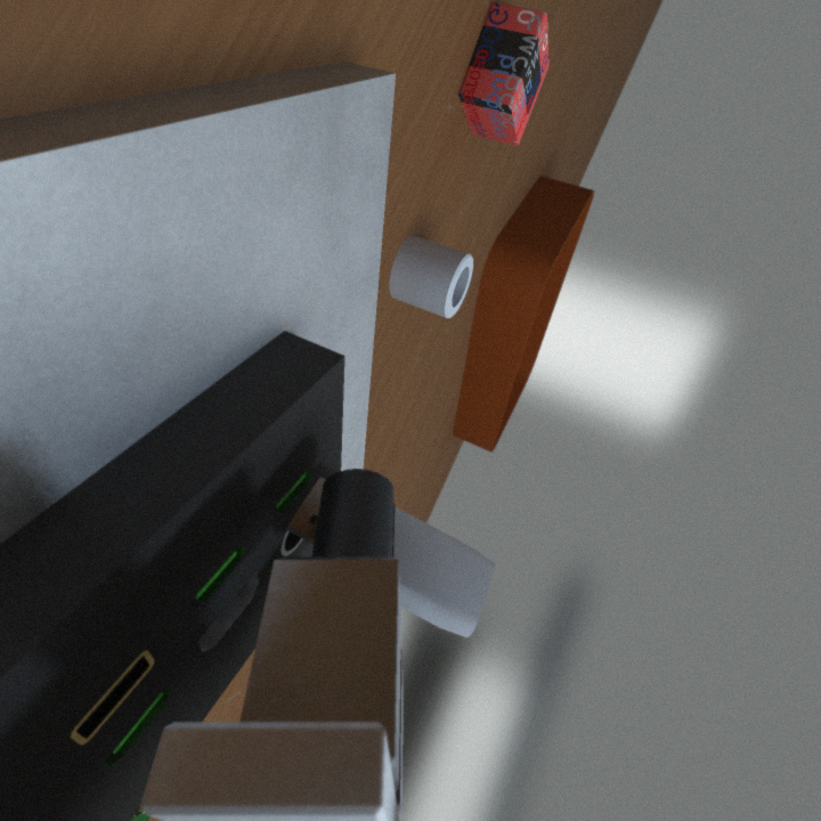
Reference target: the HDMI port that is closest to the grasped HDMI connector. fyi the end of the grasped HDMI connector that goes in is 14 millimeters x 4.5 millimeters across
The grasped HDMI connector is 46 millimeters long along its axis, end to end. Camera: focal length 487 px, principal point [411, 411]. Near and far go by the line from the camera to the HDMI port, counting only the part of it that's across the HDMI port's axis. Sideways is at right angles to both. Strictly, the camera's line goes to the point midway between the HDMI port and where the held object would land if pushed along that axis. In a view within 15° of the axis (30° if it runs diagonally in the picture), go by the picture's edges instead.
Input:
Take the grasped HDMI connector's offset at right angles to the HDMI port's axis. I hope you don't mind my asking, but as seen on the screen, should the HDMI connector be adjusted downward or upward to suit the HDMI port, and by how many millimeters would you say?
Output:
Upward, 1.6 mm
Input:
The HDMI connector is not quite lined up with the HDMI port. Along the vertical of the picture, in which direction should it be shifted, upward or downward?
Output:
Upward
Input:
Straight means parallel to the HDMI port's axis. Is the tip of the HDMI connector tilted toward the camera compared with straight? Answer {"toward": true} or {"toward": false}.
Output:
{"toward": true}
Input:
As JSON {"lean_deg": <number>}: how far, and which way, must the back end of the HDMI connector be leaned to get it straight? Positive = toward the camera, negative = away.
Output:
{"lean_deg": 11}
